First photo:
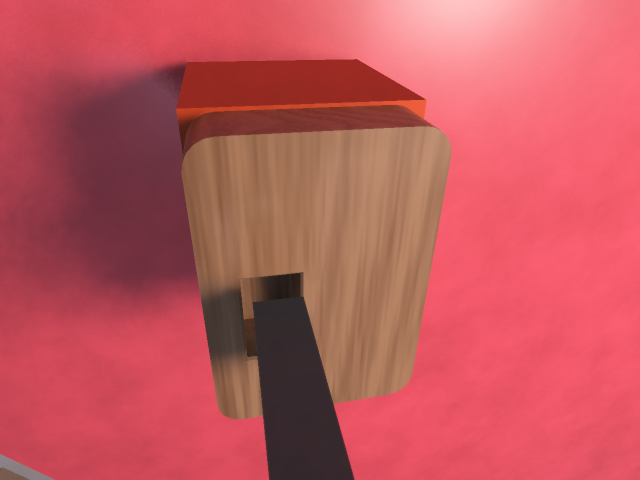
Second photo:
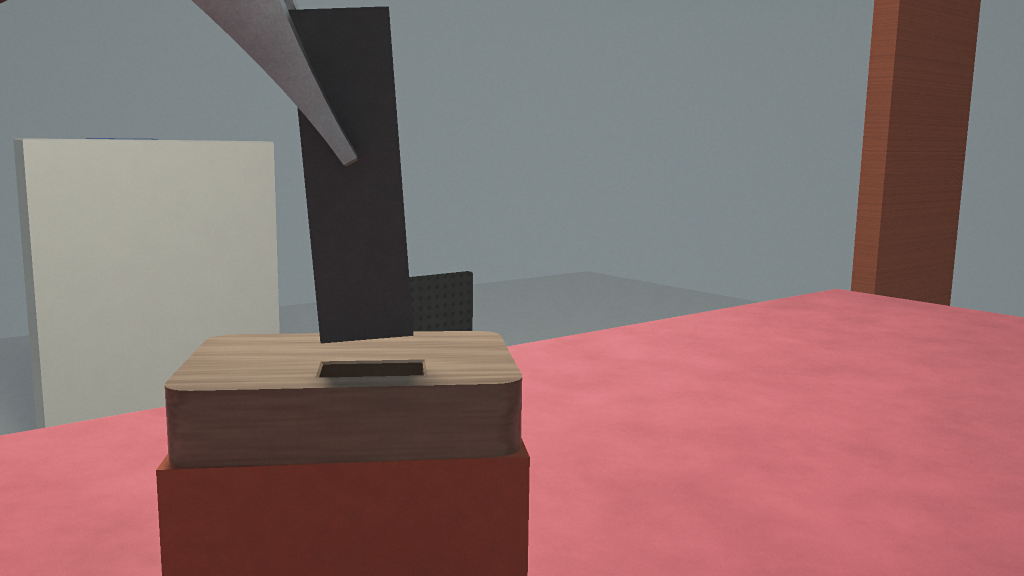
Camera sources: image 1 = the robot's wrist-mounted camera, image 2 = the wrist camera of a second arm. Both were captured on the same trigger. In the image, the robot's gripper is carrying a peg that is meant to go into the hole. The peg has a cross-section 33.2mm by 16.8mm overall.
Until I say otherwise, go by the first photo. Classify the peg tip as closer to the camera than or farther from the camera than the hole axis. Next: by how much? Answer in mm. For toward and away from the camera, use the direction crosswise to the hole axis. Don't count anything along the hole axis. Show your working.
The first photo: tip at x=280, y=338, hole at x=272, y=318
The second photo: tip at x=367, y=333, hole at x=372, y=368
Let g be the gap along the axis, d the offset away from the first photo's camera, and s the offset to the right in the first photo
s ≈ 1.3 mm
In the first photo it looks 7.3 mm out along the axis: 0.66 g + 0.75 d = 7.3
In the second photo it looks 12.6 mm out along the axis: 0.97 g + 0.02 d + 0.26 s = 12.6
Solving: g = 12.7 mm, d = -1.4 mm
Final answer: 1.4 mm closer

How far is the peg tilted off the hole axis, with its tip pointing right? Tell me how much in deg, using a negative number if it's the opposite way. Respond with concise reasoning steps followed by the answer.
Tip at x=280, y=338
50 mm back along its center line: x=302, y=469
If it were straight, that would be at x=307, y=476
The difference has a component of 3.3 px left
At about 4.05 px/mm, that's 3.3 / 4.05 = 0.8 mm
Its rear end leans asin(0.8 / 50) = 1° that way, so its tip points right
Final answer: 1

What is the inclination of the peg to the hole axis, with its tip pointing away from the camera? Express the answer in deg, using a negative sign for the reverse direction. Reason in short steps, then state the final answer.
If it were straight, the peg would be seen about 44° from end-on
It's seen about 40° from end-on
Its rear end leans 44 - 40 = 4° closer to the camera, so its tip points farther from the camera
Final answer: 4

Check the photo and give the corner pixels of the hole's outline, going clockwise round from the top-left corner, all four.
x=240, y=280, x=300, y=274, x=301, y=351, x=247, y=358

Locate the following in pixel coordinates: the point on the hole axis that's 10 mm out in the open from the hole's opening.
x=276, y=337

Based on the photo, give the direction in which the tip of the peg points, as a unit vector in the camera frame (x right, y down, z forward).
[-0.19, -0.45, 0.87]

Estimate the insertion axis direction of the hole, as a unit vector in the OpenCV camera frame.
[-0.21, -0.51, 0.84]

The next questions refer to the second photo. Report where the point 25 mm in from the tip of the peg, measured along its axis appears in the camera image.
x=362, y=267

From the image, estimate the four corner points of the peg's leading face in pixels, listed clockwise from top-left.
x=323, y=332, x=412, y=324, x=413, y=335, x=320, y=343

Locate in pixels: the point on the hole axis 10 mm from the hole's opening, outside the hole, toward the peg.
x=372, y=341

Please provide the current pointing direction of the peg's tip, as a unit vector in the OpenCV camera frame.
[0.05, 0.98, 0.20]

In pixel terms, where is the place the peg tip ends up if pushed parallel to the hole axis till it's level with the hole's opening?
x=368, y=367

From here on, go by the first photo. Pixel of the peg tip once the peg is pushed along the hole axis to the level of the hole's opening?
x=275, y=315
